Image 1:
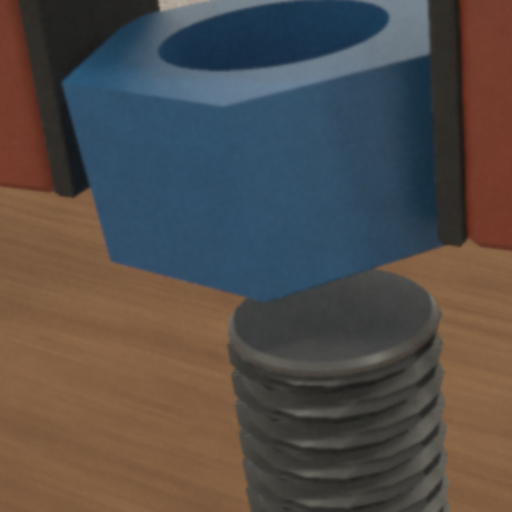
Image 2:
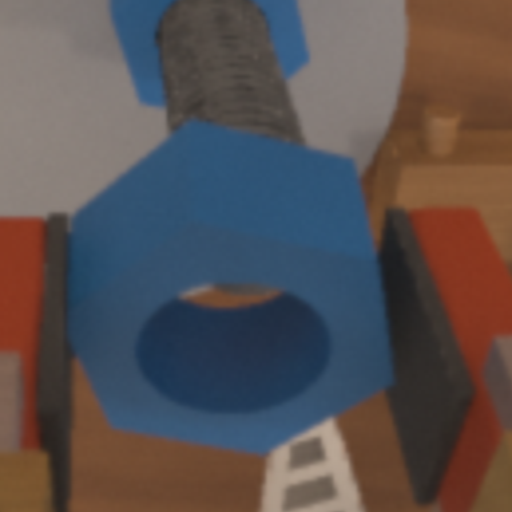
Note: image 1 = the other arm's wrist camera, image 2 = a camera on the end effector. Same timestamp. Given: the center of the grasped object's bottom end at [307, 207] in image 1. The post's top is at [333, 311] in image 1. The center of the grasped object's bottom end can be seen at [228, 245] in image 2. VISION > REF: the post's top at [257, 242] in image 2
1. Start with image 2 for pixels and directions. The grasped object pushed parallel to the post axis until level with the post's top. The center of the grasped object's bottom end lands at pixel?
[222, 207]
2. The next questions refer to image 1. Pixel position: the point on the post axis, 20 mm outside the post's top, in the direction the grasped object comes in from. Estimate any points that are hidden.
[315, 102]
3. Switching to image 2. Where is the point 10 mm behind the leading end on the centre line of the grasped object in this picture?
[231, 305]
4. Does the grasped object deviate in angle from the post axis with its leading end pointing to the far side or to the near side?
Near side
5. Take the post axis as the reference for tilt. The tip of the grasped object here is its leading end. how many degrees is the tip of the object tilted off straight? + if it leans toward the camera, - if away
+1.7°
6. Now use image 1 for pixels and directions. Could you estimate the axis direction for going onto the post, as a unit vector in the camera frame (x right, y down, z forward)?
[0.03, 0.90, 0.43]
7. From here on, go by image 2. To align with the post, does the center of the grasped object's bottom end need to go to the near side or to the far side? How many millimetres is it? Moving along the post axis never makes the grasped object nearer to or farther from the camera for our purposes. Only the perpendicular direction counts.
6.5 mm to the far side
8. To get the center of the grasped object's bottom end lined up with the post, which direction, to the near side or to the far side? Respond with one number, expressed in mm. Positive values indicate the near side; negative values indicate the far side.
-6.5
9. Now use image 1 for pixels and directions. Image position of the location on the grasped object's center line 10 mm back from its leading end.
[288, 107]
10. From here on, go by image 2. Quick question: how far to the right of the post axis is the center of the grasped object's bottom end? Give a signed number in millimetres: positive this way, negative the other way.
-3.5
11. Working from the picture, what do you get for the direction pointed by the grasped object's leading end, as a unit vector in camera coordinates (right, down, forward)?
[0.08, -0.63, 0.77]
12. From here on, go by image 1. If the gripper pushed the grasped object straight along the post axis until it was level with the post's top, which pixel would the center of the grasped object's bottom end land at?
[313, 277]
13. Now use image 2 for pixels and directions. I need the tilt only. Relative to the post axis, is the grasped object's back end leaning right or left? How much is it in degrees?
4.4 deg left
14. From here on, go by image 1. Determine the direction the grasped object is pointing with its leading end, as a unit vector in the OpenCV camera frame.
[0.11, 0.89, 0.45]
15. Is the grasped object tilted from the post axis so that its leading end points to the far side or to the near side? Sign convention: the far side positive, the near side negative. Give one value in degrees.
0.5
